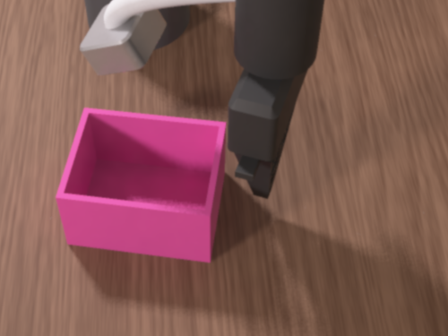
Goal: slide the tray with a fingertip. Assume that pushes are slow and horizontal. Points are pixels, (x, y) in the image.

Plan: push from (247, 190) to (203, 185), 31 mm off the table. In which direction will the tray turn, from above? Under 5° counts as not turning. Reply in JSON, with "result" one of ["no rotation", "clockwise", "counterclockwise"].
{"result": "no rotation"}
